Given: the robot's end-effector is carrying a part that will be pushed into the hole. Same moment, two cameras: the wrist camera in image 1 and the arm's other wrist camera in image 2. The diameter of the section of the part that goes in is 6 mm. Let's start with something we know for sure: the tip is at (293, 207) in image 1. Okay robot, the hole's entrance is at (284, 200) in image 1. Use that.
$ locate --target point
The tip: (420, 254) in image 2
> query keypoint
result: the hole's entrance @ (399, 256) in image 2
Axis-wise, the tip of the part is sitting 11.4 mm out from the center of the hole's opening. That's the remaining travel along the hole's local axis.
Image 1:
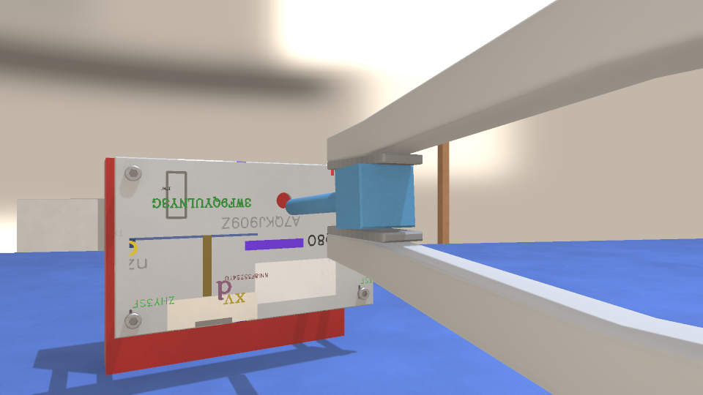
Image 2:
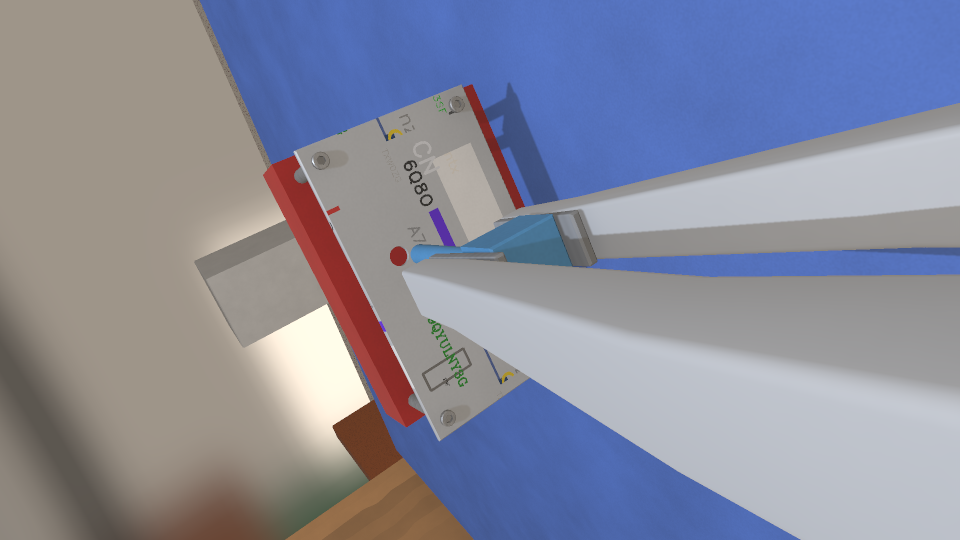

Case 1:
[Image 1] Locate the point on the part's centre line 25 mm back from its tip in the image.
(319, 204)
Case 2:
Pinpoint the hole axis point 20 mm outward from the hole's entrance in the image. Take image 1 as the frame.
(304, 200)
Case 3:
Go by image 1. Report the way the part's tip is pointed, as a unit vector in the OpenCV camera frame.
[-0.45, 0.06, 0.89]
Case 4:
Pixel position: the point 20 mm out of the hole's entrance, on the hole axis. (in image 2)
(422, 254)
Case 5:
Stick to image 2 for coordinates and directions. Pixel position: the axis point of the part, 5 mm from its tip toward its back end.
(425, 254)
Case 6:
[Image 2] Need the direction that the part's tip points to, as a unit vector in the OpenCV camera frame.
[-0.43, -0.04, 0.90]
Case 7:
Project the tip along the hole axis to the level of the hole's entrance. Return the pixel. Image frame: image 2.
(407, 255)
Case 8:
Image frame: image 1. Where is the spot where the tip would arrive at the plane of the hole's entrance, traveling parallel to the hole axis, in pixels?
(282, 206)
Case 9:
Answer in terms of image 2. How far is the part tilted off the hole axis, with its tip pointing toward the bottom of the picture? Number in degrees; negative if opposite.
-4
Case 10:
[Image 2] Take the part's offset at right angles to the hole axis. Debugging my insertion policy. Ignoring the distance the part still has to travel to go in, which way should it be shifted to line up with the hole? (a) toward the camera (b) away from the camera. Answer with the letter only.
a
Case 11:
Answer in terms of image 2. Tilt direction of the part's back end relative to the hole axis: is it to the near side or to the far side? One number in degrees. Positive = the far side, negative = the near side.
-2
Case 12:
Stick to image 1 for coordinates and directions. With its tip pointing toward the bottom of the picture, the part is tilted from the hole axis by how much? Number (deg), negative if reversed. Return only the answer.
3
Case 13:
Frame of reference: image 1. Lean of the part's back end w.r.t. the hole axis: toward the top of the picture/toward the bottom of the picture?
Up
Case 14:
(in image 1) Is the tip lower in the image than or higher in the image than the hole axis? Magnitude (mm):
2.4 mm lower
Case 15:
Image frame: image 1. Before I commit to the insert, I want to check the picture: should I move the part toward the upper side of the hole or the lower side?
Move it toward the upper side in the picture.
